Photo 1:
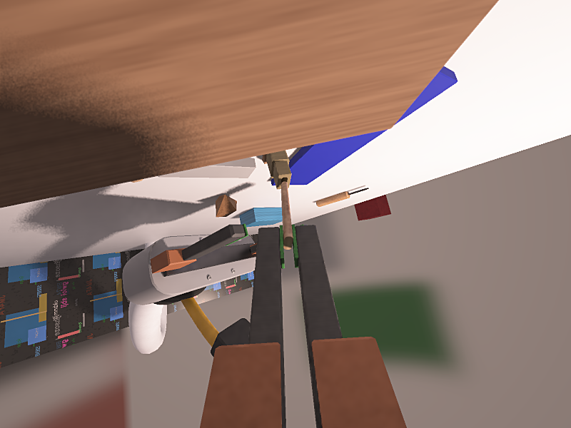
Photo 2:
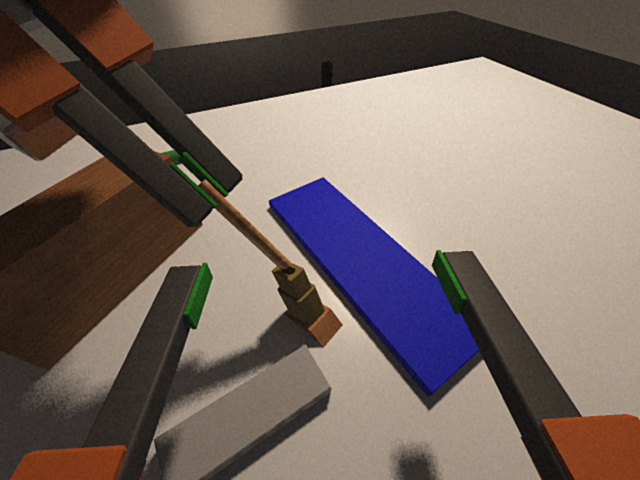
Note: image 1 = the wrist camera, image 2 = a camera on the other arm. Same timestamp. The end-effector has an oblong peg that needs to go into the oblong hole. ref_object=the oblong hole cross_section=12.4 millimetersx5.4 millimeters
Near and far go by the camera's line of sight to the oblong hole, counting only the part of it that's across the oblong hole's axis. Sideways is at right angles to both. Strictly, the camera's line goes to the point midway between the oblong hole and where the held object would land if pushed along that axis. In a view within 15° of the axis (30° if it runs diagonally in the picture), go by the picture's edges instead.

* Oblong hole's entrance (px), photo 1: (284, 182)
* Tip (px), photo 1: (284, 187)
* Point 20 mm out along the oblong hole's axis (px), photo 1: (290, 201)
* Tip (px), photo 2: (284, 264)
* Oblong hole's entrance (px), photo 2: (287, 269)
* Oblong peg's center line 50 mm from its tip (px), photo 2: (214, 198)
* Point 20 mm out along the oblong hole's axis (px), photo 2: (274, 241)
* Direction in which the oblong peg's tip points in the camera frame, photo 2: [0.61, 0.67, 0.43]
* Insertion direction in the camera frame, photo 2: [0.28, 0.78, 0.56]
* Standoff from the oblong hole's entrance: 5 mm
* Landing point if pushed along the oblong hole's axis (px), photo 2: (287, 271)
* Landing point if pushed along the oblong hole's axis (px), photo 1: (282, 183)
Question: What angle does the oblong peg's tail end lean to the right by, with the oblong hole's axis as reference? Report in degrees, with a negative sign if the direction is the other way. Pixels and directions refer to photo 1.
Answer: -7
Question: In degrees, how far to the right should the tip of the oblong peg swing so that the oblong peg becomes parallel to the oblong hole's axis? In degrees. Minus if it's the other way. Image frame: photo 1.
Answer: -7
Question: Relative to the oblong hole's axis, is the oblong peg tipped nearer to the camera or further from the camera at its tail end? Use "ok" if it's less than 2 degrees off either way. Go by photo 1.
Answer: Nearer
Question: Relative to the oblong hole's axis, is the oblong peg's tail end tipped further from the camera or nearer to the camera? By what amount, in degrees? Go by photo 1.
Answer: Nearer, 21 degrees
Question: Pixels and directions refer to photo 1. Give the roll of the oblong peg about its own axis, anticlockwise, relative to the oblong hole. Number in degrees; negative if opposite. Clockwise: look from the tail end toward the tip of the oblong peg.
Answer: 0
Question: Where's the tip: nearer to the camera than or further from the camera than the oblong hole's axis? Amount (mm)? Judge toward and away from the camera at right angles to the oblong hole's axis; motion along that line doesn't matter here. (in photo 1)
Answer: Further, 1 mm
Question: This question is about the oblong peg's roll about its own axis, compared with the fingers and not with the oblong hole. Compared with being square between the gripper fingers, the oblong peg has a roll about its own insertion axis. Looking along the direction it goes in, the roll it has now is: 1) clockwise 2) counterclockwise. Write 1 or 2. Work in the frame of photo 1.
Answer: 1
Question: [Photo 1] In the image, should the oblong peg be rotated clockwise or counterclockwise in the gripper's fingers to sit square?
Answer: counterclockwise
